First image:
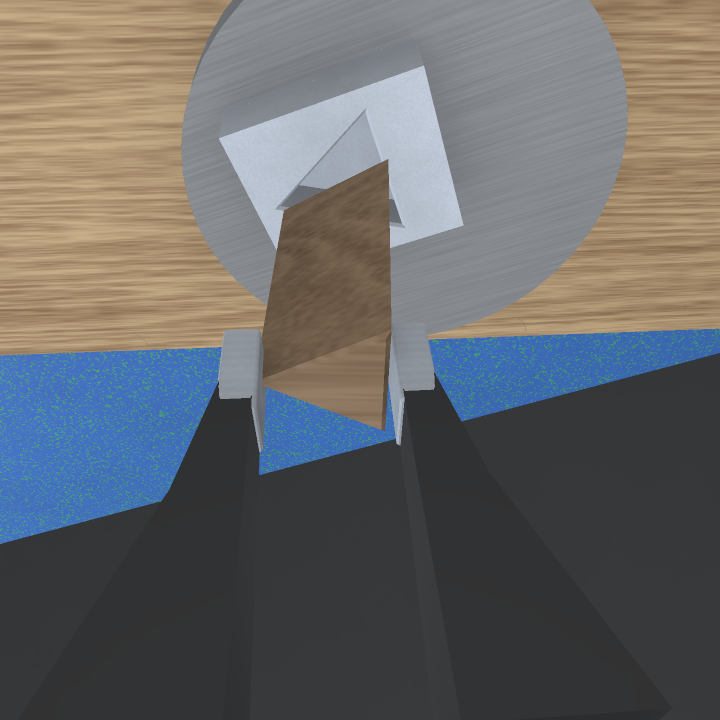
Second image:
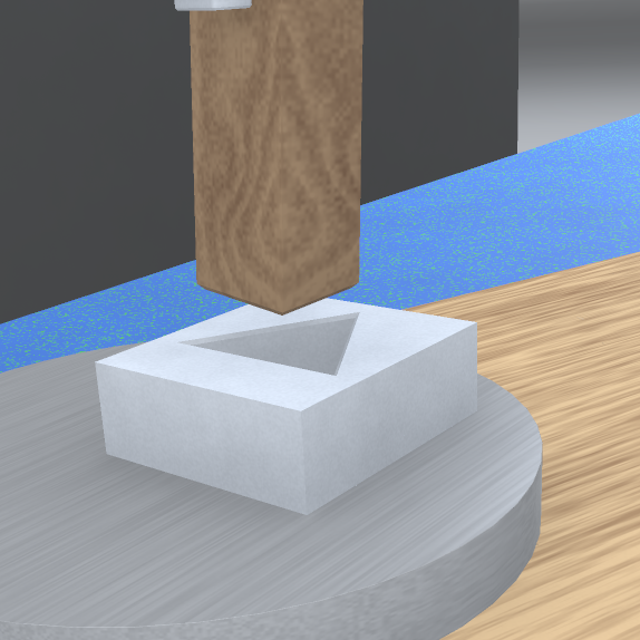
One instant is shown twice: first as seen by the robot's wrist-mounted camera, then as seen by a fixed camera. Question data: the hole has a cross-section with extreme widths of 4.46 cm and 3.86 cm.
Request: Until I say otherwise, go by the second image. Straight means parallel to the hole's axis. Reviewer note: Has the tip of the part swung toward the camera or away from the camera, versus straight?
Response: The tip has swung 4° toward the camera.
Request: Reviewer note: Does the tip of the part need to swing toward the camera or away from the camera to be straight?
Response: The tip needs to swing 4° away from the camera.
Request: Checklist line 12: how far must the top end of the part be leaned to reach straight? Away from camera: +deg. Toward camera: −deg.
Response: -4°
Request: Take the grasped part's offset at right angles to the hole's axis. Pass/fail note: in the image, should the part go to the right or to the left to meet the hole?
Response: To the right
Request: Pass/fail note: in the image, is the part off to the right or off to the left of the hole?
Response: Off to the left
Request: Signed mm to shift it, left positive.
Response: -1.9 mm
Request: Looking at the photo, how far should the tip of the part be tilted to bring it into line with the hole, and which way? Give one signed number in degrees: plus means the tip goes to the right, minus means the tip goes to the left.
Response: 3°
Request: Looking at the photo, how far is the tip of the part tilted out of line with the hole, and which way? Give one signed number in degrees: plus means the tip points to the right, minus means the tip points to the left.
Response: -3°
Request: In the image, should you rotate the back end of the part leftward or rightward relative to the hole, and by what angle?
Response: Leftward, 3°
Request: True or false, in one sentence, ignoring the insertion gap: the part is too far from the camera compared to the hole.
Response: True, it is too far from the camera.
